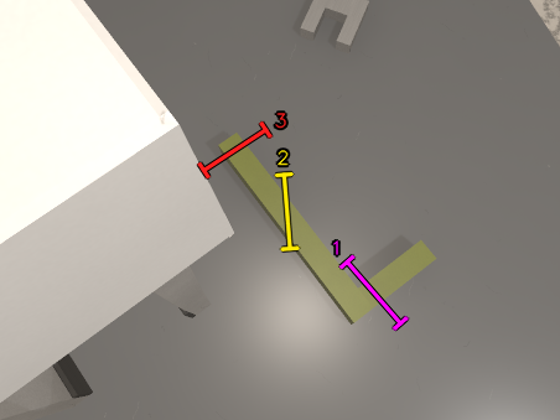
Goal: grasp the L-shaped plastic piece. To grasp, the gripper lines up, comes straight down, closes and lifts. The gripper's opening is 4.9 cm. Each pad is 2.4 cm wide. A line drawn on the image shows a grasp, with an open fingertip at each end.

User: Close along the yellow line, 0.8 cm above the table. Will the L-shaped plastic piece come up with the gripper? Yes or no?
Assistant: No
